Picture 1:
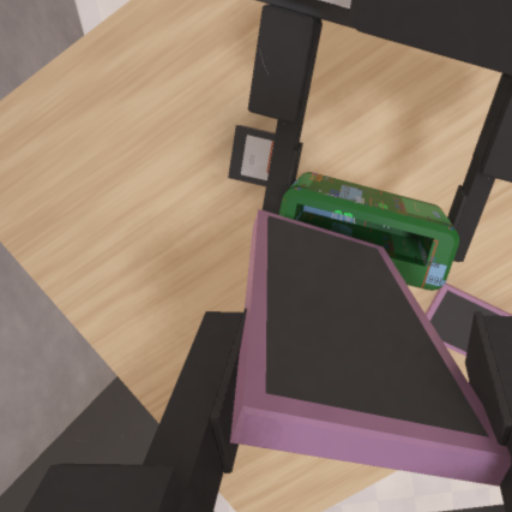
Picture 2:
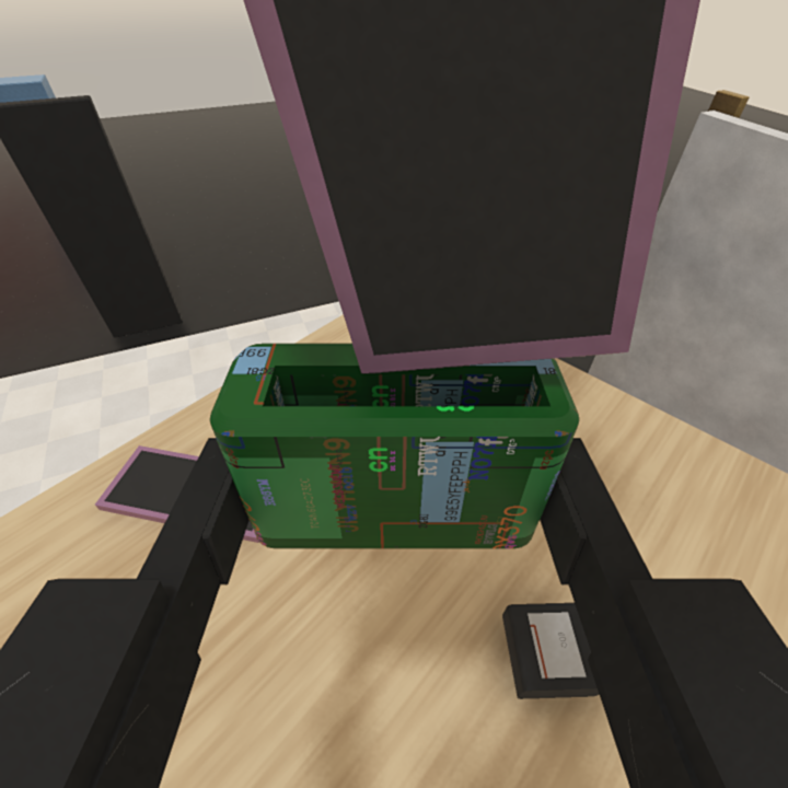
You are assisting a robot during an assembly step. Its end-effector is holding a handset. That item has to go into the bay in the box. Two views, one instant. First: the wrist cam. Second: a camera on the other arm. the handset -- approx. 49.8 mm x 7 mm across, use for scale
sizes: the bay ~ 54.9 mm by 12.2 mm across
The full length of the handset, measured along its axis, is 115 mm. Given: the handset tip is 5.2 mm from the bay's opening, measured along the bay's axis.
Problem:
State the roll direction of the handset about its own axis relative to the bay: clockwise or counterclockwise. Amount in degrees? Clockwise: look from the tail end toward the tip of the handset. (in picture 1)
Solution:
Clockwise, 6°
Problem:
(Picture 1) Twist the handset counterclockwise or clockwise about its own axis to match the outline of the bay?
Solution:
Counterclockwise
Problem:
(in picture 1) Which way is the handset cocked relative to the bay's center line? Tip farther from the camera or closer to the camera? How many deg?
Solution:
Closer, 1°
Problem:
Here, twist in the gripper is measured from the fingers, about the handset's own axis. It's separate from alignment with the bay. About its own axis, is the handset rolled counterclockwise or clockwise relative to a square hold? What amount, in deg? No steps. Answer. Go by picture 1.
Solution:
Clockwise, 20°
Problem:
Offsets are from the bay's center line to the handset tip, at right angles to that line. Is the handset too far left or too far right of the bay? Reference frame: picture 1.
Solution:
left
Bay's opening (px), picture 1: [362, 235]
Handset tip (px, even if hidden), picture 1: [319, 236]
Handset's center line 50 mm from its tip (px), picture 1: [336, 291]
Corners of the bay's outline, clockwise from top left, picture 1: [297, 203], [434, 238], [425, 266], [290, 232]
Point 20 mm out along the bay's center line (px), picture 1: [362, 250]
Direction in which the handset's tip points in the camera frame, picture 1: [-0.18, -0.37, 0.91]
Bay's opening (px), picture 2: [406, 385]
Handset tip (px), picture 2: [486, 354]
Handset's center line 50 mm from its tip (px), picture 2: [465, 37]
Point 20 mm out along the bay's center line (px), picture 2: [408, 297]
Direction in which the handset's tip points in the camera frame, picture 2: [0.19, 0.72, 0.67]
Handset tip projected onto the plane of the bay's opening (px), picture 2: [483, 374]
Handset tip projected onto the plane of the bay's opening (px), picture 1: [321, 233]
